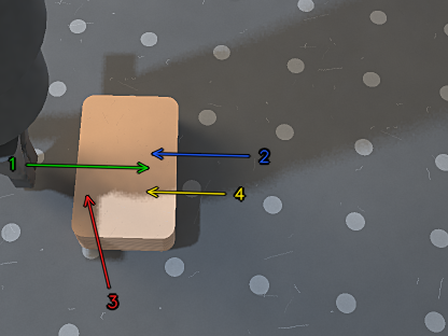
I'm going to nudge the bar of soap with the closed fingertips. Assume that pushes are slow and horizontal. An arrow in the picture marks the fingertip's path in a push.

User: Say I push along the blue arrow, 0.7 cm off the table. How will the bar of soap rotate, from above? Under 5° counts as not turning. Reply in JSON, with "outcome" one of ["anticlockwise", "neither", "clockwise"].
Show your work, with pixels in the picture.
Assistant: The push goes from [248, 156] to [153, 153].
In the picture, it goes mostly left.
The center of mass is at [128, 172].
The push's line passes above the center of mass.
Pushing left, above the center of mass, turns it counterclockwise.
Answer: {"outcome": "anticlockwise"}
